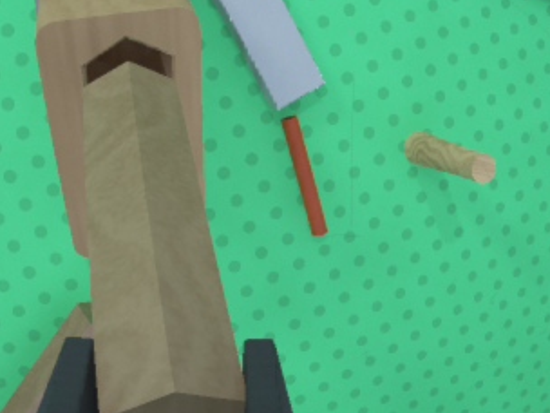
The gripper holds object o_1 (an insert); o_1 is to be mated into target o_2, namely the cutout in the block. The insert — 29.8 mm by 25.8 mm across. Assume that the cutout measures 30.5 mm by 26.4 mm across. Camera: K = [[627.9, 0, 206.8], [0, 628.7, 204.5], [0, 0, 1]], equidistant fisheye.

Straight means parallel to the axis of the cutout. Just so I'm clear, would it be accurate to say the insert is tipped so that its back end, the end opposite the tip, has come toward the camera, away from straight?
No

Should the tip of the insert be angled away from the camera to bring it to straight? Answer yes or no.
yes

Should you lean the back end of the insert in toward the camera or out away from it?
toward

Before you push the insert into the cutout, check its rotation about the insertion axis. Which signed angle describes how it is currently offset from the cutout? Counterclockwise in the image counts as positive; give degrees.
-2°

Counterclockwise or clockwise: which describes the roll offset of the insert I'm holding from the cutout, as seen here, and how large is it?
Clockwise, 2°.

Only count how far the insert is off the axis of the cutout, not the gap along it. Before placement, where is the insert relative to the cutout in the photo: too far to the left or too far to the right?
It's too far to the left.

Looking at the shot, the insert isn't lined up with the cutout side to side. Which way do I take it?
Right

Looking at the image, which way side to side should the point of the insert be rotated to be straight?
Left

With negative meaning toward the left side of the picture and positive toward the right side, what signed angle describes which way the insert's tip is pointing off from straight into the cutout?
+2°

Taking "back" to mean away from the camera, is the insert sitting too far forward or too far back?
too far forward

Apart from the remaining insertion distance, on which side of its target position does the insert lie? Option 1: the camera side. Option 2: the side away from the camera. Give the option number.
1

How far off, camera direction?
1.6 mm too close to the camera.
